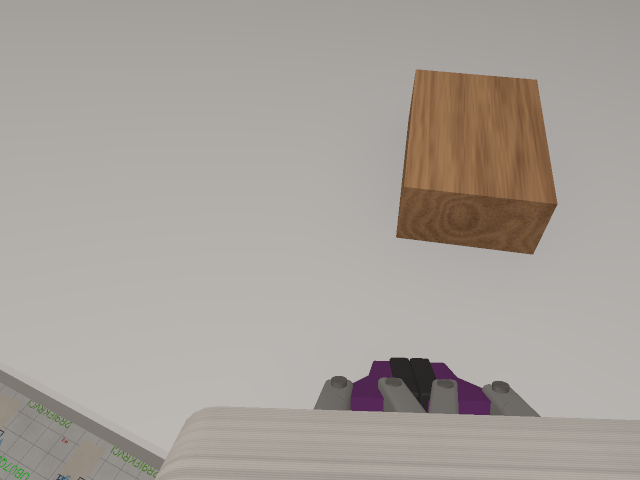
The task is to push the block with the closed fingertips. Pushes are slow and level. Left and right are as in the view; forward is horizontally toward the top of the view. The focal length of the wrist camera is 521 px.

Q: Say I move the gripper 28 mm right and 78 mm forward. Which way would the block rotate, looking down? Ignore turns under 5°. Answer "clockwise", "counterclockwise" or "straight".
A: straight
